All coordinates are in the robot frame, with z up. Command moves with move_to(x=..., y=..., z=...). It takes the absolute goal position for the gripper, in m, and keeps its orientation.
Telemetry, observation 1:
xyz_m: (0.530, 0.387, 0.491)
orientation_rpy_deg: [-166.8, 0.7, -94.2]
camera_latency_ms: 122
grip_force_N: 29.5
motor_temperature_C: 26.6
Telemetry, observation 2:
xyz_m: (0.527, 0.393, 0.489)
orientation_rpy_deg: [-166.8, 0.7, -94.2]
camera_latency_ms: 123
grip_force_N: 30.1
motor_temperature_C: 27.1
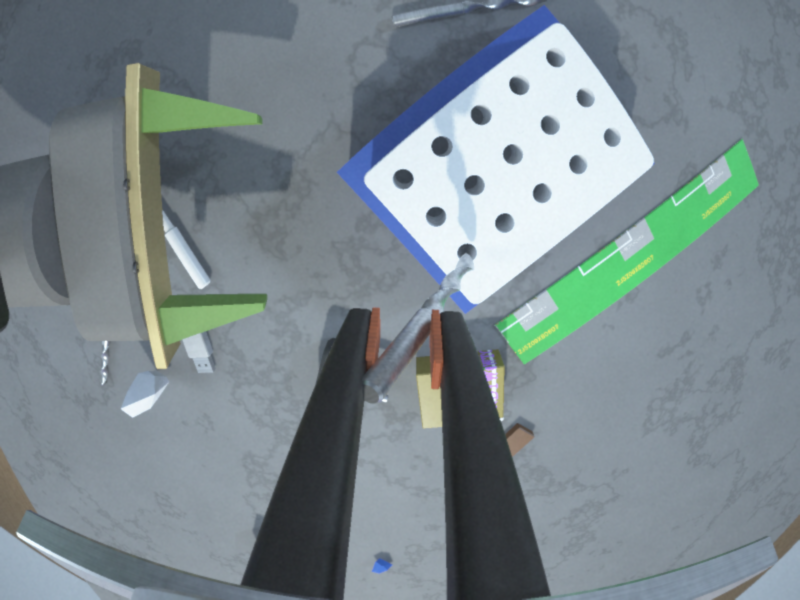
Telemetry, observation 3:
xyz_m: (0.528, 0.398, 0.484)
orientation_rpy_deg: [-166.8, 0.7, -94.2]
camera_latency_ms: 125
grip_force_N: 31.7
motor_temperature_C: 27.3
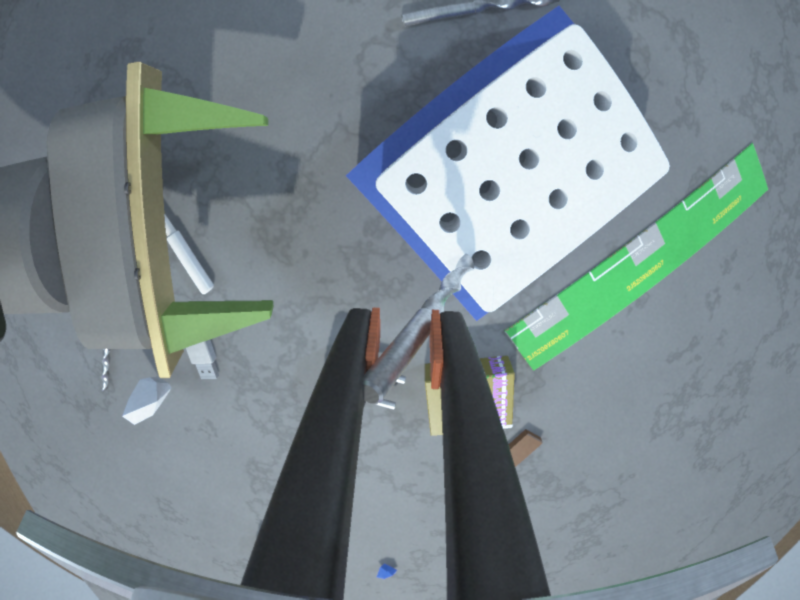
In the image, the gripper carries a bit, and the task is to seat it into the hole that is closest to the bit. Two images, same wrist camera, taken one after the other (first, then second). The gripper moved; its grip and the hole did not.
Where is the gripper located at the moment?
(0.528, 0.398, 0.484)
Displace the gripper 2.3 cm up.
move_to(x=0.528, y=0.398, z=0.507)
